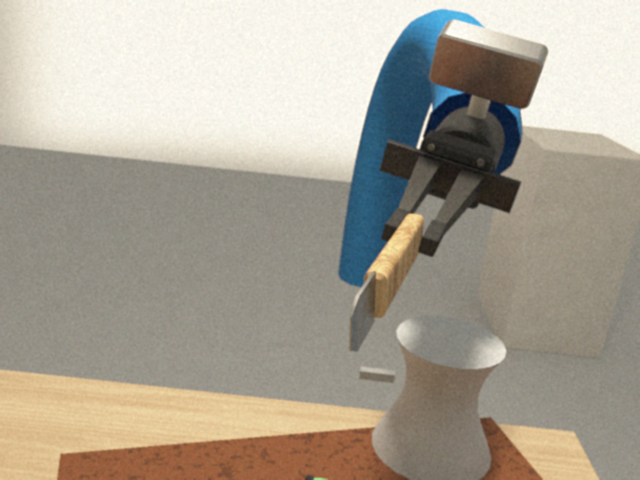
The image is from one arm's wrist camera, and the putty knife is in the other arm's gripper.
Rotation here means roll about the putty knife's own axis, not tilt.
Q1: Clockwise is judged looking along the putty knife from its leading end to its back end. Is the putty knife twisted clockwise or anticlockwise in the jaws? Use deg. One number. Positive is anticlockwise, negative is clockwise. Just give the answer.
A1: 13
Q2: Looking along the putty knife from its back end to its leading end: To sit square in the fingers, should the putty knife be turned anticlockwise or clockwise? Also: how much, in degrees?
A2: 13° anticlockwise
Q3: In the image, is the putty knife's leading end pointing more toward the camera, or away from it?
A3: toward
